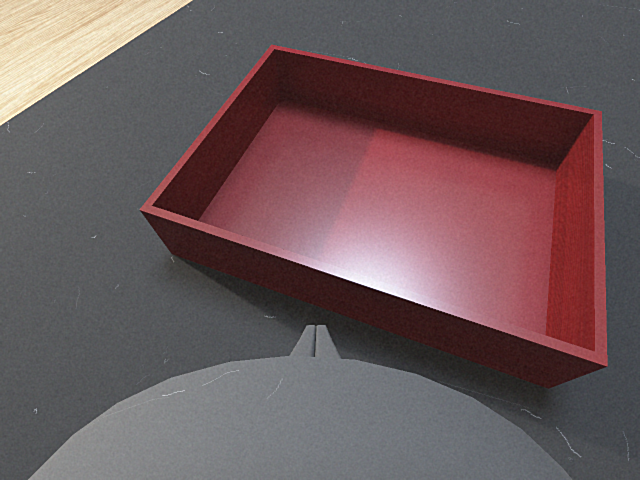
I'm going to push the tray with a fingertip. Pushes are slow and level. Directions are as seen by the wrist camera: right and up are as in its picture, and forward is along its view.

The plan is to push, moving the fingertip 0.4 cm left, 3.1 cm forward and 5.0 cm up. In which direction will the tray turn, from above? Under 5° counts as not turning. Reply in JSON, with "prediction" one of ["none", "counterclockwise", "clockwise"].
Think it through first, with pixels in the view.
The push goes from [316, 343] to [308, 217].
In the view, it goes mostly up.
The center of mass is at [381, 192]. Projected to the push's height, it's at [387, 164].
The push's line passes left of the center of mass.
Pushing up, left of the center of mass, turns it clockwise.
Answer: {"prediction": "clockwise"}

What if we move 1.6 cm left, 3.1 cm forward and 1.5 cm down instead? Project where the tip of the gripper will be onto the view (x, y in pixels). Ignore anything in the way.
[281, 357]

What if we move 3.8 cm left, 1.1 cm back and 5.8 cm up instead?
[207, 188]

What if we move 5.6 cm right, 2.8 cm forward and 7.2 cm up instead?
[440, 169]

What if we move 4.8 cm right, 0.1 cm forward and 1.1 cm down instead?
[441, 372]

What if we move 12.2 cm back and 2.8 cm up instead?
[294, 467]

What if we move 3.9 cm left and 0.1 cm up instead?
[214, 340]
